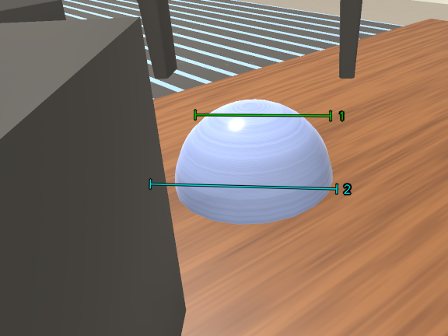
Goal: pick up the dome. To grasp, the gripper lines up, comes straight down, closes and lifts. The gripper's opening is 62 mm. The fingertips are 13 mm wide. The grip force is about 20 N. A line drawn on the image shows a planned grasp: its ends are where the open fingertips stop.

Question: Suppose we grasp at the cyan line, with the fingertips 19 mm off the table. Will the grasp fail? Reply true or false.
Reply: true
